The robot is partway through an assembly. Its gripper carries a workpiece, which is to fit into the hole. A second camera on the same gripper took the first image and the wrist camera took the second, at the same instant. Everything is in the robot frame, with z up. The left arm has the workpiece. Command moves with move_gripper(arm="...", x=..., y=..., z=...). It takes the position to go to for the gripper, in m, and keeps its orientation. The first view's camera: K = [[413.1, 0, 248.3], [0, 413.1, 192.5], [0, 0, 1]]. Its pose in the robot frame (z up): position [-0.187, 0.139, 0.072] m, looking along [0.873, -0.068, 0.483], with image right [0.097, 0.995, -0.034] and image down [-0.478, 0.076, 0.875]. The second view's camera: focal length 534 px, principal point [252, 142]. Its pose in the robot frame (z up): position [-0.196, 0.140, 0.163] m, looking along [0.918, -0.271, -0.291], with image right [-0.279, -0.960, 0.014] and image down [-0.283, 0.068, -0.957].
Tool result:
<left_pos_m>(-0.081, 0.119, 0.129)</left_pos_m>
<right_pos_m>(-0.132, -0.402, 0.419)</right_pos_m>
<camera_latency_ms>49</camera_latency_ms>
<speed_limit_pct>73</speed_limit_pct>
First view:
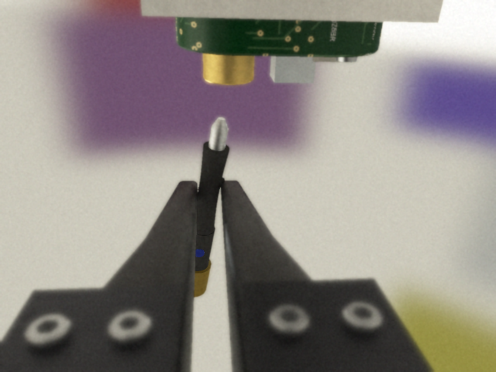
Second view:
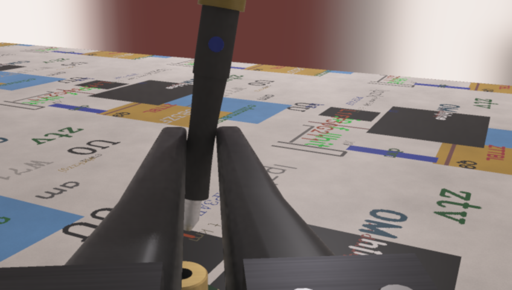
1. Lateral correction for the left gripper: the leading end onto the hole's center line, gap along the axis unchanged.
move_gripper(arm="left", x=-0.082, y=0.121, z=0.129)
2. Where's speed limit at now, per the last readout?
73%
